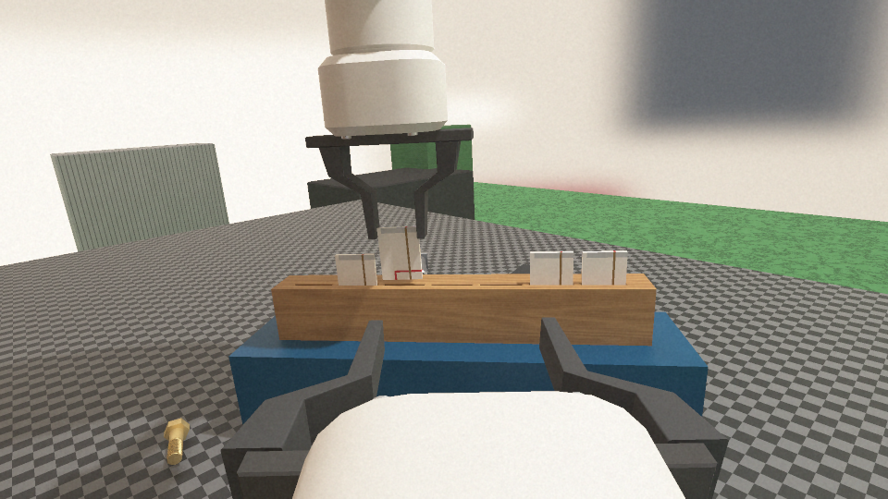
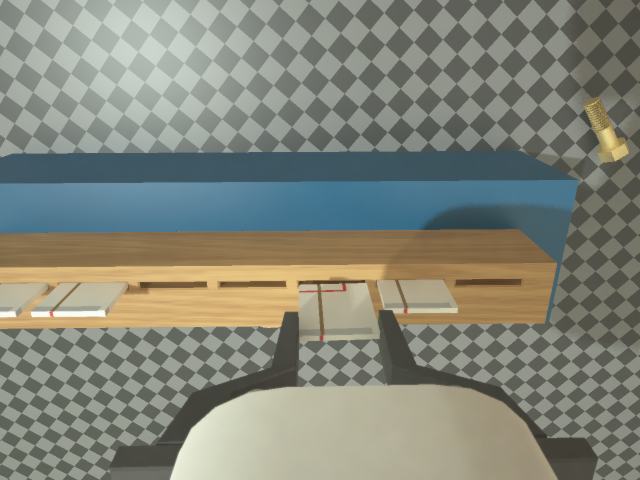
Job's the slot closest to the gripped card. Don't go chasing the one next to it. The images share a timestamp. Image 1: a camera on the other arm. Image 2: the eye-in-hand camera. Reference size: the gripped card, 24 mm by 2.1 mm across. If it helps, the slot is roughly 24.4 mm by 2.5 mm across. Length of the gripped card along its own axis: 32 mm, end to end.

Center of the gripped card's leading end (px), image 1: [402, 279]
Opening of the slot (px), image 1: [404, 284]
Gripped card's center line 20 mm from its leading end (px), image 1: [399, 247]
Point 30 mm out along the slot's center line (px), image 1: [400, 236]
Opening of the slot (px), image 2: [331, 284]
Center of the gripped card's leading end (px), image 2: [332, 286]
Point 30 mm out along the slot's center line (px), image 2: [335, 329]
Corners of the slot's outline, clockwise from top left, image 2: [298, 281], [365, 280], [364, 286], [298, 287]
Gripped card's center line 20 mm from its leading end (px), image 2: [336, 315]
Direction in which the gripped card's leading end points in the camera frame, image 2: [-0.04, -0.38, 0.92]
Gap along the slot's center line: 3.7 mm
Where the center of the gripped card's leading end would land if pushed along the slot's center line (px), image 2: [332, 281]
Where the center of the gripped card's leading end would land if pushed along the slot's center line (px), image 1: [403, 285]

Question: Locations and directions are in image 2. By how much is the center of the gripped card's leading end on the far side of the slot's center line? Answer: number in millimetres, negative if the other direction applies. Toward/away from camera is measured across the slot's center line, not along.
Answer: -1.1

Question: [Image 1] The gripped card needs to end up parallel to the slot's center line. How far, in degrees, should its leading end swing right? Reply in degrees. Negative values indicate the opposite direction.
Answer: -1

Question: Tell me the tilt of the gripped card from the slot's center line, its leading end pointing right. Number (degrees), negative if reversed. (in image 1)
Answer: 1
